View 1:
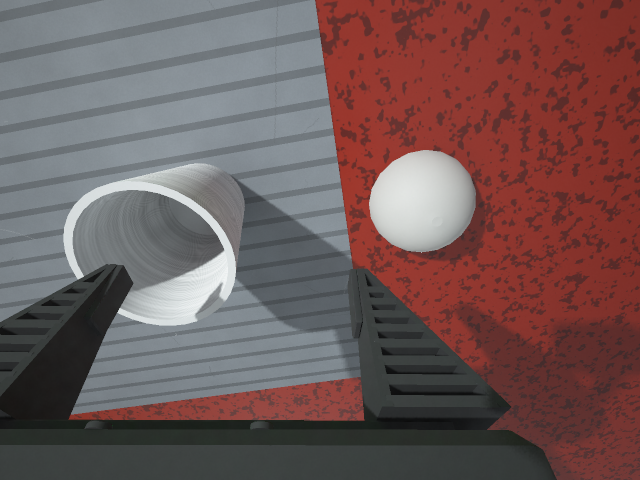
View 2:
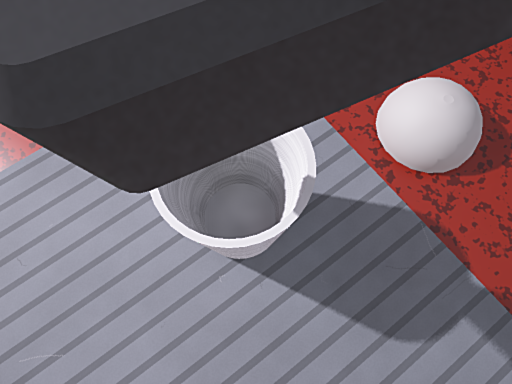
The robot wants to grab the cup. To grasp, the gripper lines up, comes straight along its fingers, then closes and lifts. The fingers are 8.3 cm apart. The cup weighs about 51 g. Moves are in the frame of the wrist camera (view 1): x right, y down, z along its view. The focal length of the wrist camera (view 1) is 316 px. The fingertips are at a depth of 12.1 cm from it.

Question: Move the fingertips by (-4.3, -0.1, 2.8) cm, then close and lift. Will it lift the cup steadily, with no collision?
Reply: Yes.

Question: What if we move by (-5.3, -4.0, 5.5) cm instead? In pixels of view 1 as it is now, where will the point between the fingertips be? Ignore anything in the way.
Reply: (170, 193)

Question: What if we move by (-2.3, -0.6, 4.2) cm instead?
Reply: (216, 255)

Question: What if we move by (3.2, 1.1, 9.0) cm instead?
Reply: (322, 277)

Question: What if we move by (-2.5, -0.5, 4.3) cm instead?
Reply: (212, 256)

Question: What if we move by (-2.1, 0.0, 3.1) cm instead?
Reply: (212, 268)

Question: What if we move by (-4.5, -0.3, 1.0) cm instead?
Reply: (135, 266)

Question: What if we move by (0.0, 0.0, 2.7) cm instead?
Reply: (254, 269)
